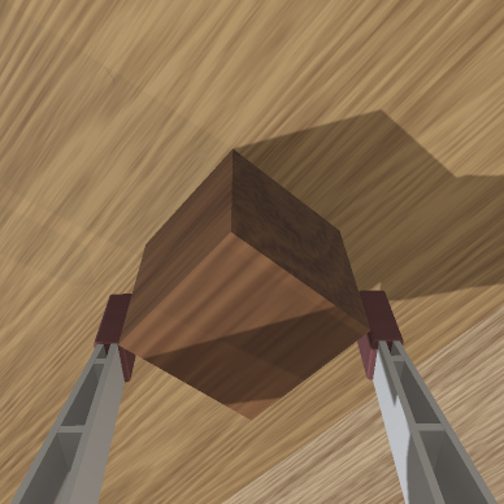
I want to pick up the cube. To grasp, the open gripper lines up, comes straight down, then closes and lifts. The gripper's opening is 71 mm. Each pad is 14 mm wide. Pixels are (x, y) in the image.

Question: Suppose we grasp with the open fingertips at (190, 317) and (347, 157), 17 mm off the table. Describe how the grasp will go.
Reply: It's held firmly, and lifts cleanly.
